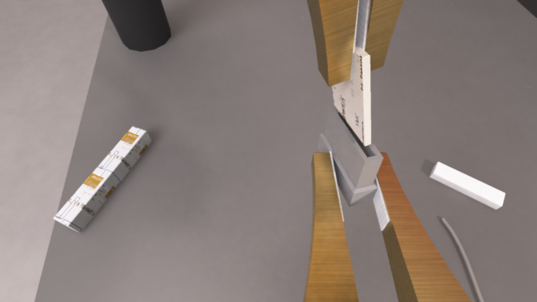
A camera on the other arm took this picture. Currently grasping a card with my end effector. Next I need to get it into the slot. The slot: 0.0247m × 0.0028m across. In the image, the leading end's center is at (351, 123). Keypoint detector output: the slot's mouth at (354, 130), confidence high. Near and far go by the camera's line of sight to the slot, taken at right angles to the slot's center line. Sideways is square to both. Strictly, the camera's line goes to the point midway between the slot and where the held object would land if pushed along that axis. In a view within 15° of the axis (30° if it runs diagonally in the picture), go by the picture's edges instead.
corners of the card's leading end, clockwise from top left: (334, 105), (339, 103), (371, 144), (364, 146)
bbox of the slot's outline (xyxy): [335, 107, 375, 156]
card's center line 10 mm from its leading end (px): (349, 100)
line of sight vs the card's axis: 47 degrees
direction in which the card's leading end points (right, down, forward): [0.25, 0.66, 0.71]
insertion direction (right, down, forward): [0.01, 0.68, 0.73]
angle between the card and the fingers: 14 degrees
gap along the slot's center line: 1.4 mm
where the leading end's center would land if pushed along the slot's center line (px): (350, 126)
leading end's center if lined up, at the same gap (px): (354, 127)

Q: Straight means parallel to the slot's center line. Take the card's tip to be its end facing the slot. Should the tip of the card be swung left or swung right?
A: It should be swung left.

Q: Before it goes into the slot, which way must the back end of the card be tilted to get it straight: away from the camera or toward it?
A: The back end must be tilted 5° away from the camera.

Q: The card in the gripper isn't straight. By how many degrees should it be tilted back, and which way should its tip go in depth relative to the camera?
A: 5°, tip toward the camera

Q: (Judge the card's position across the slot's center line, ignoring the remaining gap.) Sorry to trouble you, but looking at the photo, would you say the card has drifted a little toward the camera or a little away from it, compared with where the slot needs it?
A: away

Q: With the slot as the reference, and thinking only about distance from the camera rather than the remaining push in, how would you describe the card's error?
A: Further from the camera than the target

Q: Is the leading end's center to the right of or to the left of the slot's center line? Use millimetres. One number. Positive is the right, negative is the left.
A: -1.6
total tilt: 14 degrees
